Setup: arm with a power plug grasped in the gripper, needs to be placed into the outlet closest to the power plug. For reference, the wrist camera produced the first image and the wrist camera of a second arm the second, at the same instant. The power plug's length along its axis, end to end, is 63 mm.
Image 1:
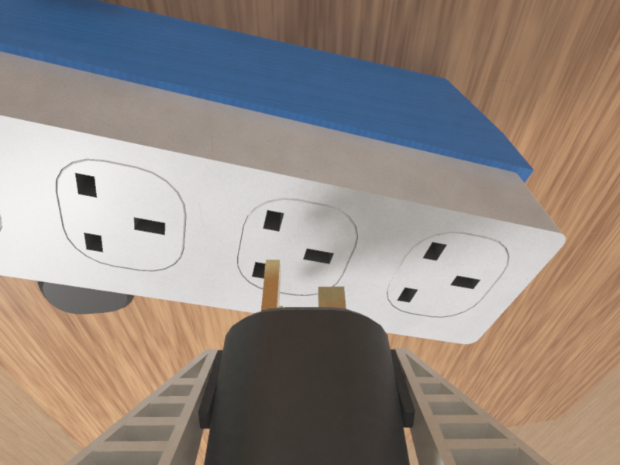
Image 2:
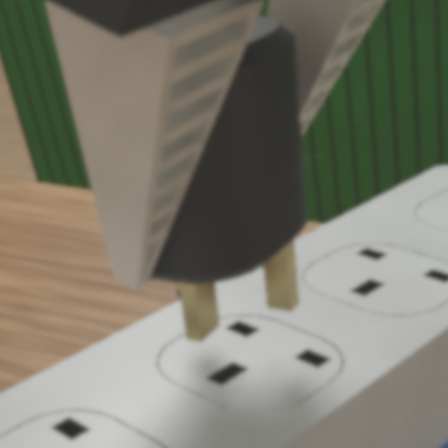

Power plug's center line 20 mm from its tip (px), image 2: (210, 236)
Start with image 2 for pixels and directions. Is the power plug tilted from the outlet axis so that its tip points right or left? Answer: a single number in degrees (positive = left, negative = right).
-2.7
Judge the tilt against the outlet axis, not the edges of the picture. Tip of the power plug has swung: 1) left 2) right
2
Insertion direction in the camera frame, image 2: [0.03, 0.87, 0.50]
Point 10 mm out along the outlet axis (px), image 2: (247, 322)
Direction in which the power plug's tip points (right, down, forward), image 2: [0.08, 0.88, 0.47]
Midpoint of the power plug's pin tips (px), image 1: (306, 289)
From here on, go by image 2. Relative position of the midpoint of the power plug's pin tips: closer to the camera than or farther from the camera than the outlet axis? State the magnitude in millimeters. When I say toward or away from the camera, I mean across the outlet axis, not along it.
0.3 mm closer
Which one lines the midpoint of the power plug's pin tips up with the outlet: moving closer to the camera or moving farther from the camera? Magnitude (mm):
0.3 mm farther
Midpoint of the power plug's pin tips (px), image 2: (220, 318)
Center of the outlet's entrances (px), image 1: (295, 252)
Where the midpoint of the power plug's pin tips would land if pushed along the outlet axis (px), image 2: (223, 362)
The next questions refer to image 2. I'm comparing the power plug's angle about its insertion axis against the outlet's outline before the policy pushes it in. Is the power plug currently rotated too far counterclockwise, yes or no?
Yes.
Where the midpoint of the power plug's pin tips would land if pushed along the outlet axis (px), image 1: (306, 263)
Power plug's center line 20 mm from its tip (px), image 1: (306, 347)
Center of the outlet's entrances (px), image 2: (249, 359)
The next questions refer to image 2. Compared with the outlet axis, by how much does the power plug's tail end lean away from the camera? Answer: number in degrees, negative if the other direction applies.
1.7
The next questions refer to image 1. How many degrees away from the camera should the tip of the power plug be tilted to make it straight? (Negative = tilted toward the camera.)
3.2°
